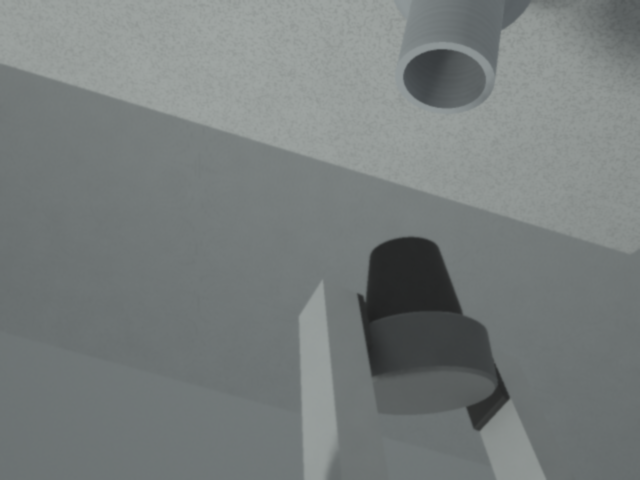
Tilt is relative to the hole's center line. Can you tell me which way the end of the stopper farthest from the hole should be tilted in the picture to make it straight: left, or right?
Left
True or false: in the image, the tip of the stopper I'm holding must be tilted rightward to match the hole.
True
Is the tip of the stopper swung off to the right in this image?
No.
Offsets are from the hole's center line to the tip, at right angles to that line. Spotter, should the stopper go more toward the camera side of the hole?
Yes
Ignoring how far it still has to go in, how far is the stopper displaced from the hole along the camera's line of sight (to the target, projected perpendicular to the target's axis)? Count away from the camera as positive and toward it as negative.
+4.9 mm
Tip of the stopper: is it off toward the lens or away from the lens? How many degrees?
Away from the lens, 3°
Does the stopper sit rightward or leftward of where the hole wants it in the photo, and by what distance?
Leftward, 2.7 mm
